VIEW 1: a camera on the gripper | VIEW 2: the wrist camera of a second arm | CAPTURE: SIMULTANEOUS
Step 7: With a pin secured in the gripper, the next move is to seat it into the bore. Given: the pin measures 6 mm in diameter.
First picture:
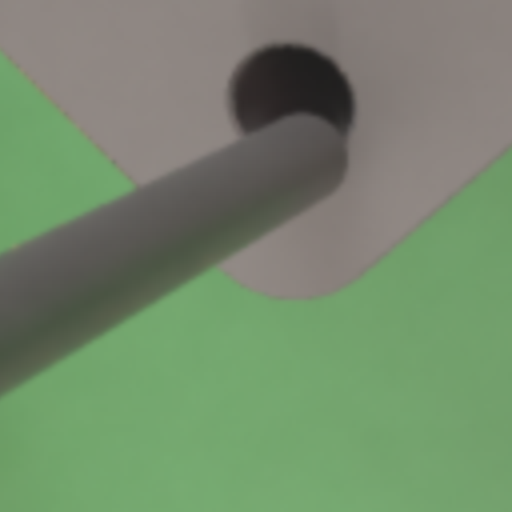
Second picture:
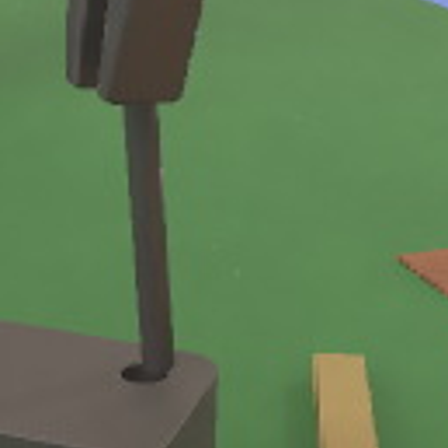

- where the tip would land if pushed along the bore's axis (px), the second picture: (158, 367)
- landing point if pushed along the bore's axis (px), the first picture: (306, 155)
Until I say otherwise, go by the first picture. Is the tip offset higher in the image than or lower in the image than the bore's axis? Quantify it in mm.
lower, 4 mm
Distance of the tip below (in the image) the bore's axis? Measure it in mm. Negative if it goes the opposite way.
+4
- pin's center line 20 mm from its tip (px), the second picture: (151, 266)
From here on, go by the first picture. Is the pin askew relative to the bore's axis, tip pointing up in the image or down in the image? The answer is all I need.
down
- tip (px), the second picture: (158, 364)
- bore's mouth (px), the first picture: (291, 105)
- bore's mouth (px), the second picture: (143, 372)
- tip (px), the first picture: (304, 158)
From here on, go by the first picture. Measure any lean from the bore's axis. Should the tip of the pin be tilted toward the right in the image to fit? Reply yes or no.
no
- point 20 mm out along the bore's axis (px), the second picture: (147, 268)
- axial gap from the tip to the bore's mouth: 1 mm
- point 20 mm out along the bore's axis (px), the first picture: (182, 215)
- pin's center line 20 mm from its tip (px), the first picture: (175, 228)
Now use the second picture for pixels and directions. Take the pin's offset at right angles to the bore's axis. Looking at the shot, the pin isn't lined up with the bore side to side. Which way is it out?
Right
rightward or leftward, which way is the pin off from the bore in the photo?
rightward
